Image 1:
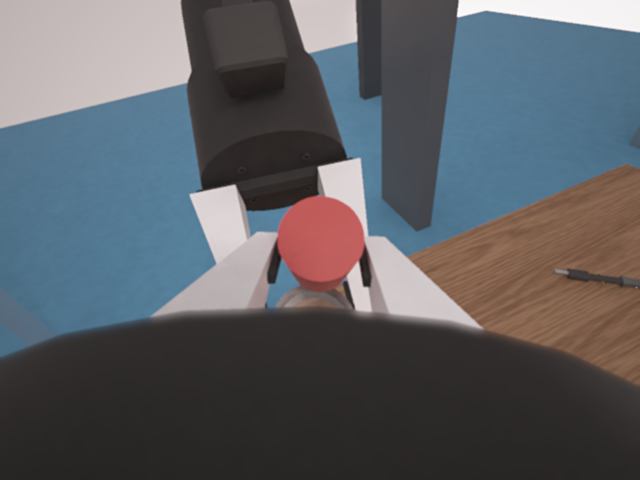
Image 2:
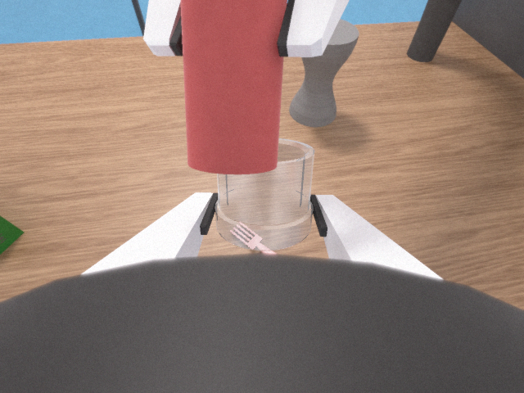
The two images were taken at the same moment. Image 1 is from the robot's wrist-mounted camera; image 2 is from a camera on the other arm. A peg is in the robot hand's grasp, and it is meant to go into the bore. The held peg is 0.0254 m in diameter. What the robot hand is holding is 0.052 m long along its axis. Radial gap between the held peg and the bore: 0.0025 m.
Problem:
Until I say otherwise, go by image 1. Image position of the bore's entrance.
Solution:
(313, 326)

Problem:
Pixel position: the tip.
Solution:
(319, 263)

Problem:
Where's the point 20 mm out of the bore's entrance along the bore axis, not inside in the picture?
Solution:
(313, 322)

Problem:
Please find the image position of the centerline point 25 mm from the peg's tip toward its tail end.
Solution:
(320, 253)

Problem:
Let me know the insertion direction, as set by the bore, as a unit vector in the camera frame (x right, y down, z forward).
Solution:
[-0.02, 0.32, 0.95]

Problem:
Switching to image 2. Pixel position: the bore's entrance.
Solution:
(265, 148)

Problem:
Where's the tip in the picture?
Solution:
(233, 163)

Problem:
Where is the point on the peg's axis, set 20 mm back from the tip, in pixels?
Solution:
(233, 89)

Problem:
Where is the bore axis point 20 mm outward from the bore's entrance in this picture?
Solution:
(265, 91)

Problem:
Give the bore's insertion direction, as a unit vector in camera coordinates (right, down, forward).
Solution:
[-0.02, 0.91, 0.42]

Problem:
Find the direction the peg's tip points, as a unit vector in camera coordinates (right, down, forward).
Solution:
[-0.05, 0.95, 0.32]

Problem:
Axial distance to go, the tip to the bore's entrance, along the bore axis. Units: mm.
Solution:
2.2 mm

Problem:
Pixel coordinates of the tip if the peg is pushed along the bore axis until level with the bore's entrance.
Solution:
(233, 170)

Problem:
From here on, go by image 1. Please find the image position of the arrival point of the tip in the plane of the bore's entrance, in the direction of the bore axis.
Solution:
(319, 264)

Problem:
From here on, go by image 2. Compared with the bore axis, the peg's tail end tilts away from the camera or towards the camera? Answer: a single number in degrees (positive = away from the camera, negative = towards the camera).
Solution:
6

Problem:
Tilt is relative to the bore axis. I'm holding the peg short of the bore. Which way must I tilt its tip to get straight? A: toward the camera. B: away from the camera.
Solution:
B

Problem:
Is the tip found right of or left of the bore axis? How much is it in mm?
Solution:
10.4 mm left

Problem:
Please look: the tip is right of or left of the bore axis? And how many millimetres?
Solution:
10.4 mm left

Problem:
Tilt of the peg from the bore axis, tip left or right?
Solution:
Left

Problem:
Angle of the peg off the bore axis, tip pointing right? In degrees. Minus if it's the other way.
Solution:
-2

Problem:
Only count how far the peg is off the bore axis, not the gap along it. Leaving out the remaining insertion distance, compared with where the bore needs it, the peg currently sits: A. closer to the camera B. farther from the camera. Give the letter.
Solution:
A
